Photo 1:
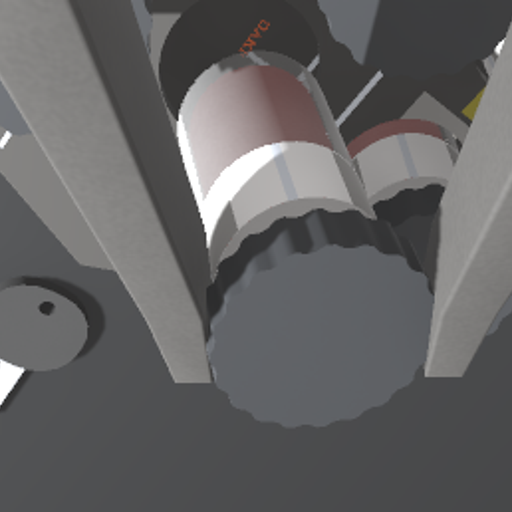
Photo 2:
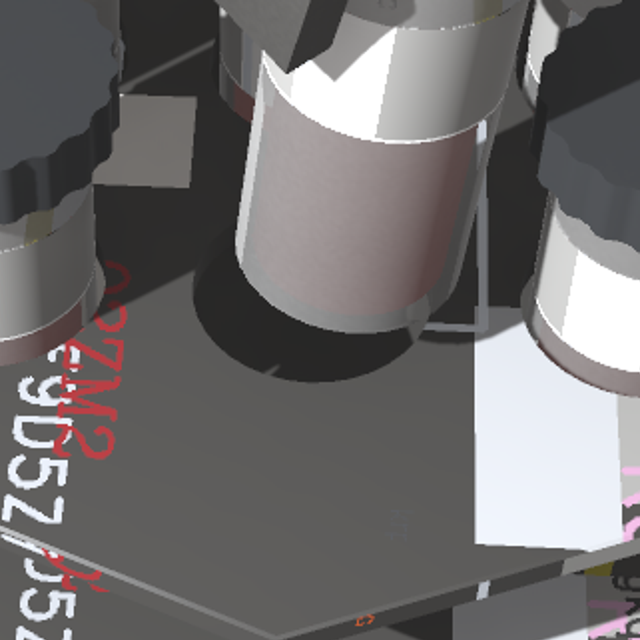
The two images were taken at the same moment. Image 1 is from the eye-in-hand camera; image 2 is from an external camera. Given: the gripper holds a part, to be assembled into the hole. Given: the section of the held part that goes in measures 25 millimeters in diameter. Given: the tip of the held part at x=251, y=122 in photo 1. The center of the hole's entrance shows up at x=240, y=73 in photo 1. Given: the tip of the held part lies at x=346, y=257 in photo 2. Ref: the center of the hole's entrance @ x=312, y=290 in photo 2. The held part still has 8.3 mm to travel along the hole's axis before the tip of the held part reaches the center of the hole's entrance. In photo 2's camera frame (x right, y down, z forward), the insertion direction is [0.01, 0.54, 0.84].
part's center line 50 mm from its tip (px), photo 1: x=315, y=315
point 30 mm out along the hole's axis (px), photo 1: x=255, y=171
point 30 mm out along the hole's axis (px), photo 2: x=326, y=89
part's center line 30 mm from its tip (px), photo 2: x=390, y=38
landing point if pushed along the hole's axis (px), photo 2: x=342, y=308
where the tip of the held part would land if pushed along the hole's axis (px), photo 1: x=247, y=97
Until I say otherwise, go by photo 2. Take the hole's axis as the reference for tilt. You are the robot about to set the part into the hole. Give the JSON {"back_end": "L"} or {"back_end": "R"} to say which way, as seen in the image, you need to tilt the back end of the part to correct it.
{"back_end": "L"}
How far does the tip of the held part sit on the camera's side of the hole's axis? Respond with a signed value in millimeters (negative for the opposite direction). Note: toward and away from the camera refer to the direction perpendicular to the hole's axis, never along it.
2
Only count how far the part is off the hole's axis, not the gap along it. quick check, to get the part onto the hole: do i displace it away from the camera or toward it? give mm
away from the camera, 2 mm
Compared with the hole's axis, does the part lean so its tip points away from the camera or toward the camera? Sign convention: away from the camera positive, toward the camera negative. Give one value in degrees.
-3
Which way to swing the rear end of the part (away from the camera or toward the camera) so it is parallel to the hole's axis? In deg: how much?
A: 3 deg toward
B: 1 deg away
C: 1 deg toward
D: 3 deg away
A
